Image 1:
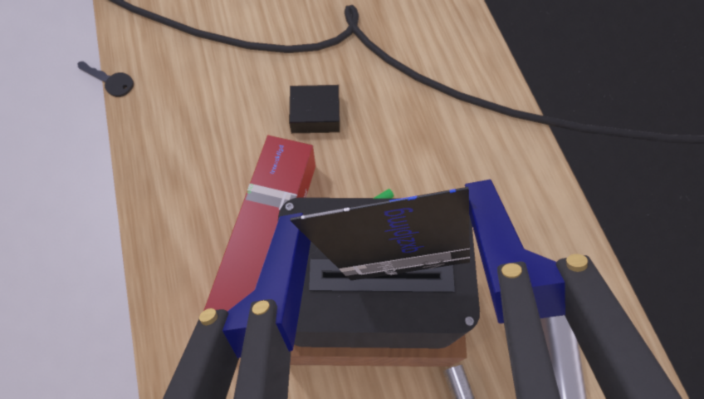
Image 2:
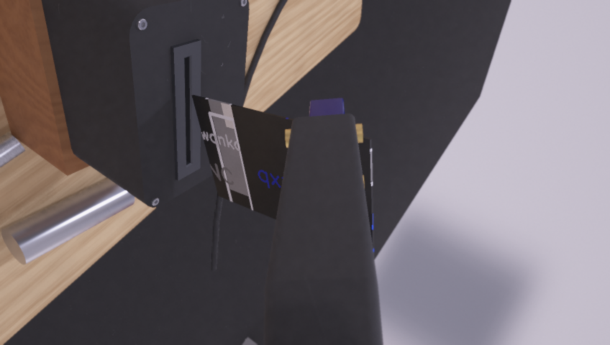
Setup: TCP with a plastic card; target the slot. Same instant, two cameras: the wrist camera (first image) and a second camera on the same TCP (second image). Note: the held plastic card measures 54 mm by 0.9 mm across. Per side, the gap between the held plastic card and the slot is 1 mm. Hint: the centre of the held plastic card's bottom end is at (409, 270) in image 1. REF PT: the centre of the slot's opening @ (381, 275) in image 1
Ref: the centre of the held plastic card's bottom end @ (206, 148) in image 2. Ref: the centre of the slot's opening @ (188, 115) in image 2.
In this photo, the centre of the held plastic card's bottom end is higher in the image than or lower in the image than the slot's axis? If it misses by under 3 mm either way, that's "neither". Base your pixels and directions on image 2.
lower
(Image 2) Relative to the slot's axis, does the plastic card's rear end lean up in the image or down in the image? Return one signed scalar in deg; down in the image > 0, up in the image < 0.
-8
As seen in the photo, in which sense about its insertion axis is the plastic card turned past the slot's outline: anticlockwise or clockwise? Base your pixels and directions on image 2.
anticlockwise
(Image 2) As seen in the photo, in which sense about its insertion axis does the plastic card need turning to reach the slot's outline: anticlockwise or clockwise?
clockwise
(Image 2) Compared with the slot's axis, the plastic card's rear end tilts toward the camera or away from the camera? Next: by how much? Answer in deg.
toward, 10 degrees
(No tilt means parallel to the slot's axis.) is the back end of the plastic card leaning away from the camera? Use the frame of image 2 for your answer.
no
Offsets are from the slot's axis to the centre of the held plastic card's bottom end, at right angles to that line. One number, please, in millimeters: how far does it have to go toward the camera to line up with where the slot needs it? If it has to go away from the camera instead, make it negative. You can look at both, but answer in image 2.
+6.8 mm
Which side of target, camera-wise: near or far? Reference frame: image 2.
Far.
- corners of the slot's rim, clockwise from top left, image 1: (322, 271), (440, 272), (440, 278), (322, 277)
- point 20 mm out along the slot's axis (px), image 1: (384, 263)
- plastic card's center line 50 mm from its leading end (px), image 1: (393, 238)
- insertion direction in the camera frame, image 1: [0.00, 0.40, 0.92]
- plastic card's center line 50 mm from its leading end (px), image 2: (292, 177)
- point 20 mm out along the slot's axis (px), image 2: (220, 133)
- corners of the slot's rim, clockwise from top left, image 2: (185, 58), (190, 57), (191, 163), (187, 165)
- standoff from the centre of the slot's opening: 12.7 mm
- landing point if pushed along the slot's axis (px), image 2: (187, 137)
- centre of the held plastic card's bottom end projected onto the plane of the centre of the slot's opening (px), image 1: (406, 278)
